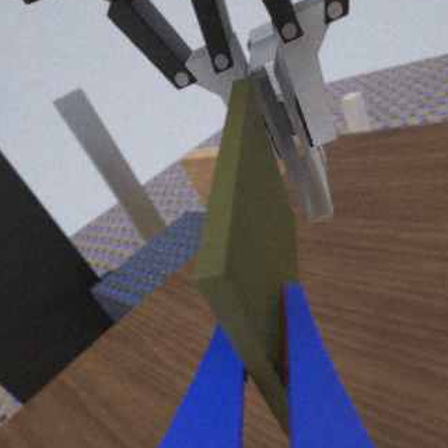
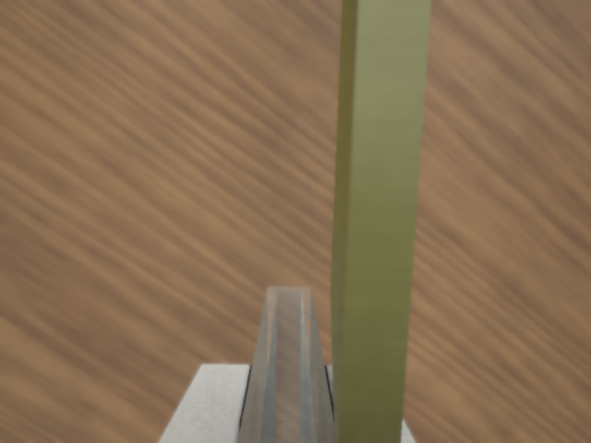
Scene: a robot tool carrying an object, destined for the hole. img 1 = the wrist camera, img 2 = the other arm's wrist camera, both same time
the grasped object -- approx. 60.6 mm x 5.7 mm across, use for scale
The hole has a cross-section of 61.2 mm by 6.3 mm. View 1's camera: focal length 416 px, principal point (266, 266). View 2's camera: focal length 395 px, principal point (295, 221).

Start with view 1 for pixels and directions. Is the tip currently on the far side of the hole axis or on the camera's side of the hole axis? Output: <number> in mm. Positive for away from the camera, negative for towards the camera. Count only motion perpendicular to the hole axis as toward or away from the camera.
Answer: 0.4
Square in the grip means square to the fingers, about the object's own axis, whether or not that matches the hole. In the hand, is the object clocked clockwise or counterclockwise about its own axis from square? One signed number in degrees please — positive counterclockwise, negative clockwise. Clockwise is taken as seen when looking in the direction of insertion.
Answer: 17
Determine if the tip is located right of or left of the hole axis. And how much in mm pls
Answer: Left, 10.7 mm
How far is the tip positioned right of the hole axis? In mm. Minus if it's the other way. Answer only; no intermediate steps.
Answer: -10.7
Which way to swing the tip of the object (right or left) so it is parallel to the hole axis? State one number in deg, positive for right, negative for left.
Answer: -1
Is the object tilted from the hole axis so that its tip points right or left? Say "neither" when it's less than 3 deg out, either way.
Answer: neither
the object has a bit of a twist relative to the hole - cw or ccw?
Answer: cw
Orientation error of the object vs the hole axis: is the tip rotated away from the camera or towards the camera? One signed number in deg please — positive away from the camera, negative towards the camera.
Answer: -1
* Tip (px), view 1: (267, 158)
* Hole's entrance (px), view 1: (295, 154)
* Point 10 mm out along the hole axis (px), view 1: (297, 167)
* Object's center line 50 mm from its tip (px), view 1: (265, 241)
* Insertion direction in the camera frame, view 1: [0.00, -0.67, 0.75]
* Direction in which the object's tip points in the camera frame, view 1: [0.02, -0.68, 0.74]
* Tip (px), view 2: (348, 348)
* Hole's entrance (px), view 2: (288, 343)
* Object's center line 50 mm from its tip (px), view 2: (363, 40)
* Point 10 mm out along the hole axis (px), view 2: (289, 288)
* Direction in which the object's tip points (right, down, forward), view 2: [-0.03, 0.99, 0.13]
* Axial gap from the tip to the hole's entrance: 0.5 mm
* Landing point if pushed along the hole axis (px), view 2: (348, 351)
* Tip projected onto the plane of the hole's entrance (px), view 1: (267, 157)
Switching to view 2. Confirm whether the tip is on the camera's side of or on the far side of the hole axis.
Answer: Camera's side
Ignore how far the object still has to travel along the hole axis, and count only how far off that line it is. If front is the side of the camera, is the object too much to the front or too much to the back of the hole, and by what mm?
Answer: Too much to the front, 2.2 mm.
